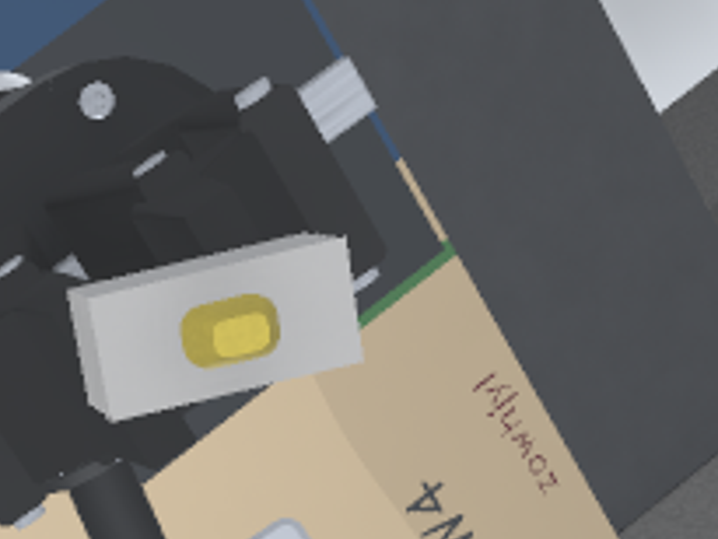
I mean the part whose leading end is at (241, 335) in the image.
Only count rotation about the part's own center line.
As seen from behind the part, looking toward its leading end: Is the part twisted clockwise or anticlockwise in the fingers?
anticlockwise
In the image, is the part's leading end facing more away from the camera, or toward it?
toward
